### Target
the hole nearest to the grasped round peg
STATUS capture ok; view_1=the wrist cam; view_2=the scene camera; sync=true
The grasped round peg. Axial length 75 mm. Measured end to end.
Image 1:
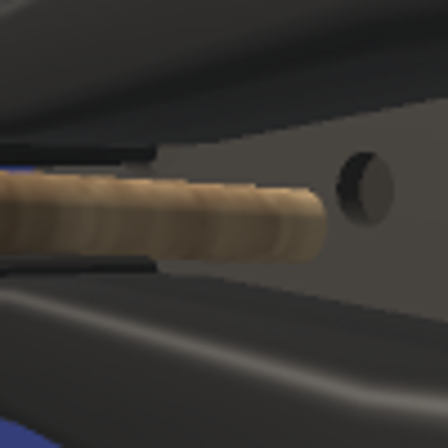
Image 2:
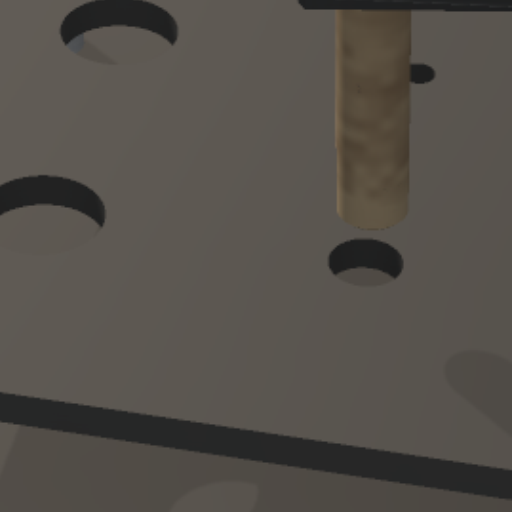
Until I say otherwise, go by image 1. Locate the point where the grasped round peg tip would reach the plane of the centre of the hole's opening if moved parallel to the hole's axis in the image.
(364,226)

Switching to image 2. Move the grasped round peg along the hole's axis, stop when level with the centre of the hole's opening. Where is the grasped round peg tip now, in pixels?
(368,285)

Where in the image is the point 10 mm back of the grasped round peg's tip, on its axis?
(373,116)

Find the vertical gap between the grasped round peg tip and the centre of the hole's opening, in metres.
0.0085 m

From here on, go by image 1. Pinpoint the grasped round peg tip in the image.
(303,226)

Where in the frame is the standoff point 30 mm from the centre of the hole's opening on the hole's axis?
(119,186)

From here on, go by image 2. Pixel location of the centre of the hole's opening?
(365,262)

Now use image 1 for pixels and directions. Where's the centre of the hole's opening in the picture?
(365,189)

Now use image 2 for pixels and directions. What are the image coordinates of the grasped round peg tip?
(372,210)

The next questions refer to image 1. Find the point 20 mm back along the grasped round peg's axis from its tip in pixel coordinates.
(126,218)

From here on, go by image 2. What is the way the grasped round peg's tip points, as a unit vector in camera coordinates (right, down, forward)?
[-0.02, 0.78, 0.62]

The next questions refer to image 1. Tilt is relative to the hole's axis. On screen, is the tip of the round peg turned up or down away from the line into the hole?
down

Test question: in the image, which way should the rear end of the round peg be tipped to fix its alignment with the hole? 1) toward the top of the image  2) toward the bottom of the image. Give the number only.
2

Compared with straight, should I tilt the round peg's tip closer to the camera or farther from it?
Farther from the camera.

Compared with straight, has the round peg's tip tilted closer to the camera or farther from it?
Closer to the camera.
